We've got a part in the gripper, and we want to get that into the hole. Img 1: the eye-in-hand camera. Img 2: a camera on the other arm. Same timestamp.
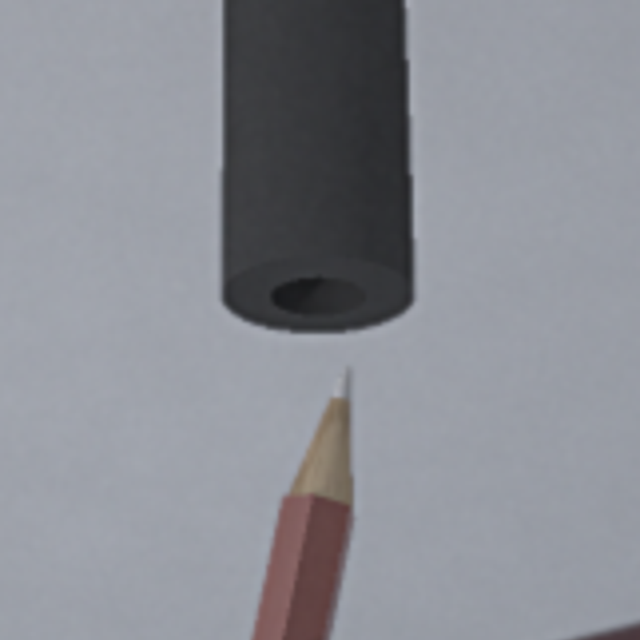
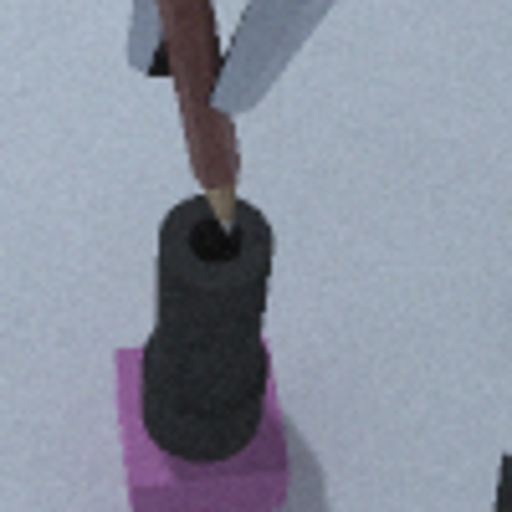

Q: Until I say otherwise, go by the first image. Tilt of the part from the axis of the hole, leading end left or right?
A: right
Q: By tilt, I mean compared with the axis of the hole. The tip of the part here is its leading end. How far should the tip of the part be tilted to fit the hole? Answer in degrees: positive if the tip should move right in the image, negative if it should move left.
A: -11°
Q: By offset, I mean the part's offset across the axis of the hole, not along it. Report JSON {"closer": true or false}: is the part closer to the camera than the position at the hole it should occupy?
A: {"closer": false}
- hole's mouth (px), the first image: (318,297)
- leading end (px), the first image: (347,367)
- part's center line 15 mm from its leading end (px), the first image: (316,520)
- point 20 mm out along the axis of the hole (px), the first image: (319,503)
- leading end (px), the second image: (228,232)
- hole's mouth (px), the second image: (216,240)
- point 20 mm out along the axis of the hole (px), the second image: (222,164)
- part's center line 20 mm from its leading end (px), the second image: (211,143)
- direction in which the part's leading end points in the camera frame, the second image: [0.19, 0.47, 0.86]
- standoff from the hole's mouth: 6.4 mm
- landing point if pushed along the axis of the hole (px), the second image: (226,255)
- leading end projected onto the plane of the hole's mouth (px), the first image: (347,304)
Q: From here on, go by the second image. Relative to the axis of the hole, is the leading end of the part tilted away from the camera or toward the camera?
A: toward
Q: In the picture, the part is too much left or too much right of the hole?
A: Too much right
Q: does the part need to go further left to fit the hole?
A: yes
